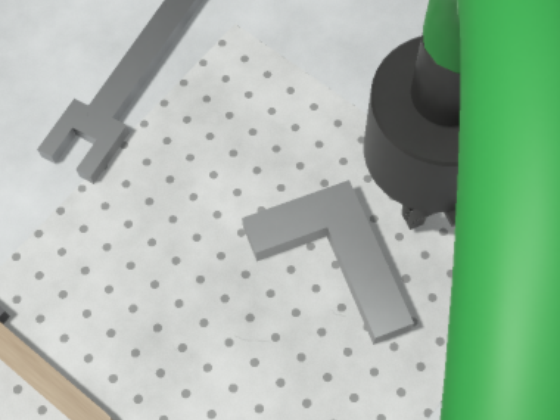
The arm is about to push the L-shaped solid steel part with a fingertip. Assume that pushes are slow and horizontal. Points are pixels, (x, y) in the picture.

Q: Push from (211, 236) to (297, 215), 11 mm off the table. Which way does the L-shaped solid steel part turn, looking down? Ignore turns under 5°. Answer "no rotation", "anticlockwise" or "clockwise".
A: clockwise
